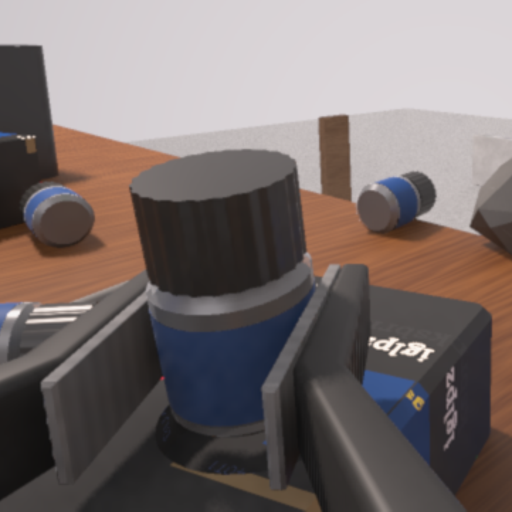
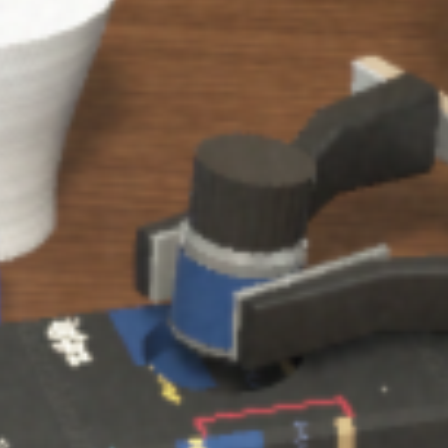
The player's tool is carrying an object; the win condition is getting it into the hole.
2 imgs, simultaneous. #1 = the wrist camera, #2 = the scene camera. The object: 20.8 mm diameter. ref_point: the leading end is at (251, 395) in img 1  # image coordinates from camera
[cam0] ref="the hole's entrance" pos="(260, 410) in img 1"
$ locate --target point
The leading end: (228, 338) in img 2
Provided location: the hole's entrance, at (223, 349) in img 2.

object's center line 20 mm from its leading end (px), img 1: (231, 267)
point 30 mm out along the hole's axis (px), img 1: (246, 206)
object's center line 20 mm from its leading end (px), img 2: (245, 233)
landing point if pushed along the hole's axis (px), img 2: (228, 351)
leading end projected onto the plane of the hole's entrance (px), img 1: (252, 411)
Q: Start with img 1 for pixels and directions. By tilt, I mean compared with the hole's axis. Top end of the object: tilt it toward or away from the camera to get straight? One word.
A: away
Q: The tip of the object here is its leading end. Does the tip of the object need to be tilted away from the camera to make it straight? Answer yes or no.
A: no
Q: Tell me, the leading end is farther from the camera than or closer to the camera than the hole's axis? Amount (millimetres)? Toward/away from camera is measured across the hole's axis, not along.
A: 0 mm
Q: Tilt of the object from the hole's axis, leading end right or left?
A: right
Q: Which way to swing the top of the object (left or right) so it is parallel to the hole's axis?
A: right
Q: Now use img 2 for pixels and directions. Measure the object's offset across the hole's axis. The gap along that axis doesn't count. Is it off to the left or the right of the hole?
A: right
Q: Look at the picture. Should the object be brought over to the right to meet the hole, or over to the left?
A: left
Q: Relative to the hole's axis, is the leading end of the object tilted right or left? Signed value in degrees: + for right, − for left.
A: -6.4
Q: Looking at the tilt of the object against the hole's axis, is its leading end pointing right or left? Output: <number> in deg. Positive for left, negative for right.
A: +6.4
